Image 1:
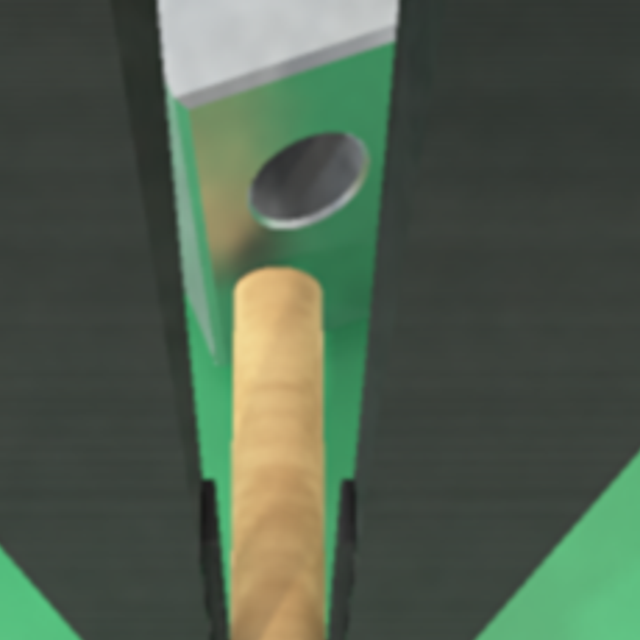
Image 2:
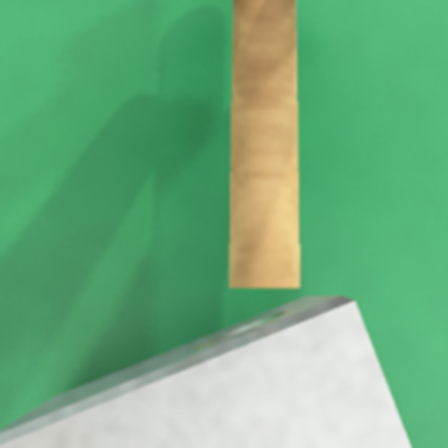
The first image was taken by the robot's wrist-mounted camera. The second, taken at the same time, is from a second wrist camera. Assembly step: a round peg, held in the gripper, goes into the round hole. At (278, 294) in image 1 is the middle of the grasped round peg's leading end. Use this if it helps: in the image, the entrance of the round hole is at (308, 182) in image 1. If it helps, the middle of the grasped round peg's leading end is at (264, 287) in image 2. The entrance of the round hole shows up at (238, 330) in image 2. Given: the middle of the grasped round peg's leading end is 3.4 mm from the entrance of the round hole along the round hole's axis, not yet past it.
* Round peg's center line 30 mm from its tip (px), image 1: (278, 543)
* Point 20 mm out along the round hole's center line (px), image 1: (382, 338)
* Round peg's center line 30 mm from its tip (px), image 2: (264, 70)
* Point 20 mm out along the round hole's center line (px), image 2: (184, 172)
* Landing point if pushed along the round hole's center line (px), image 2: (273, 312)
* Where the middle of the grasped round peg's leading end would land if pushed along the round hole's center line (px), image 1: (267, 270)
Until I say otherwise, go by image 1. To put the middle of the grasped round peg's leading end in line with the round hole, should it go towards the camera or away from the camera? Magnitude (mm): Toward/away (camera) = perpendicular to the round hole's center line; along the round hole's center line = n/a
Towards, 10.7 mm
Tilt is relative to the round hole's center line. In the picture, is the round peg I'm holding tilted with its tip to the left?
No
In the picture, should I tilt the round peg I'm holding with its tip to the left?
Yes
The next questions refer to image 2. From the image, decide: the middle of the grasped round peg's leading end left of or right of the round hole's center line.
Right
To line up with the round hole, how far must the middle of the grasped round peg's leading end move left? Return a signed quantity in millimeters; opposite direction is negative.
4.8
